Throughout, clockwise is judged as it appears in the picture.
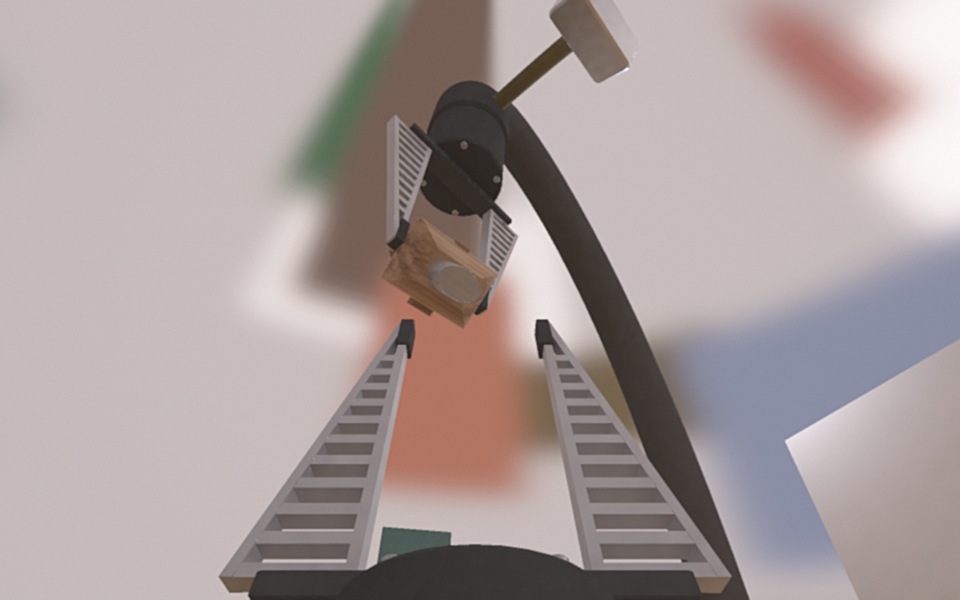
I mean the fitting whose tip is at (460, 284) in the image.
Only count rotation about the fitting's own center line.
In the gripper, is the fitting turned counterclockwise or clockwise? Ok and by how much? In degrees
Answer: 4.7° counterclockwise
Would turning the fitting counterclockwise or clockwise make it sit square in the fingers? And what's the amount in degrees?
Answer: 4.7° clockwise
